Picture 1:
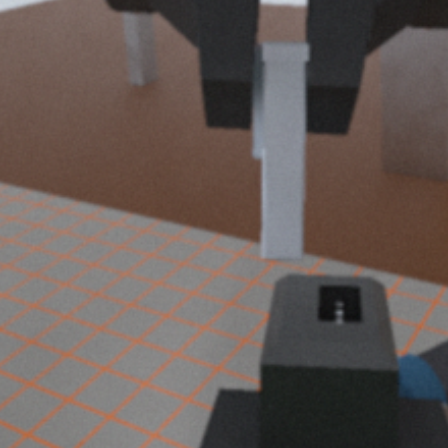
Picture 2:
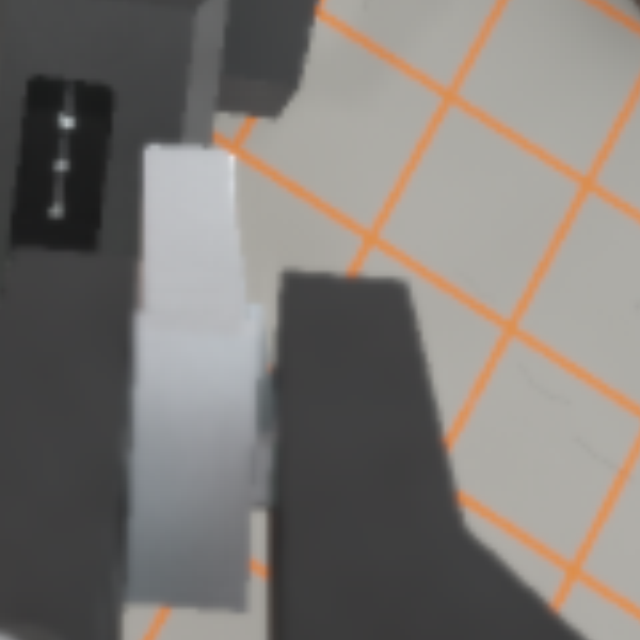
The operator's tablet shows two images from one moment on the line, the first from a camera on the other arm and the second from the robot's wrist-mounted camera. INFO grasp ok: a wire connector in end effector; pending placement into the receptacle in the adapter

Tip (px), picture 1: [282, 247]
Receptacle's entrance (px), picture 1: [339, 302]
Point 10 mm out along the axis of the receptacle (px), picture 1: [340, 234]
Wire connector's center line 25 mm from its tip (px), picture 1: [284, 70]
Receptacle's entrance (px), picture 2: [61, 173]
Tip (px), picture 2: [184, 239]
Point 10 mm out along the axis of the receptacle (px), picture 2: [56, 223]
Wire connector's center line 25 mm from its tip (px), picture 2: [191, 432]
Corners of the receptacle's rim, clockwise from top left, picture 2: [27, 73], [116, 85], [95, 273], [6, 260]
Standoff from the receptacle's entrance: 0.8 cm
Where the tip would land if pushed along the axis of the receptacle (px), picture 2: [180, 200]
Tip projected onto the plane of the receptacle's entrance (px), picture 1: [281, 298]
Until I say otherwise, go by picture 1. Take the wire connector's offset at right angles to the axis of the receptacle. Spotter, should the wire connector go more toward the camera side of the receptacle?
Yes
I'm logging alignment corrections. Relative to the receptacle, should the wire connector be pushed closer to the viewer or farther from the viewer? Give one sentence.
It should be pushed closer to the viewer.
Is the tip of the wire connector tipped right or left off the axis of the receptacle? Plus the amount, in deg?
Left, 1 degree
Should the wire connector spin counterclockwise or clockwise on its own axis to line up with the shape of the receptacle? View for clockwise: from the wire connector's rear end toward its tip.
Clockwise
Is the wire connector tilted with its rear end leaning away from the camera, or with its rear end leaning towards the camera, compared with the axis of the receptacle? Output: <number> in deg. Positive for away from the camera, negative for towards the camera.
2
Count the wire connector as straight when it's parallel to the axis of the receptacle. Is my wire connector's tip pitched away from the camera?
No.
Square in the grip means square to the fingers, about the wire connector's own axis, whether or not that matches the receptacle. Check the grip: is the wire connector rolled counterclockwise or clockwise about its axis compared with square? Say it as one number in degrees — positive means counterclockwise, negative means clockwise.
0
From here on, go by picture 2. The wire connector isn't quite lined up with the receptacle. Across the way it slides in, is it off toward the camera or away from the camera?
away
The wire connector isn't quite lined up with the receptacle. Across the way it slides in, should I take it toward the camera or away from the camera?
toward
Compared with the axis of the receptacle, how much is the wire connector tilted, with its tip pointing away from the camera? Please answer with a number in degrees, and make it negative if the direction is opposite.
-2
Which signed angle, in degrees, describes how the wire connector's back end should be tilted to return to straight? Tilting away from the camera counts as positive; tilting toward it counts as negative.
-2°
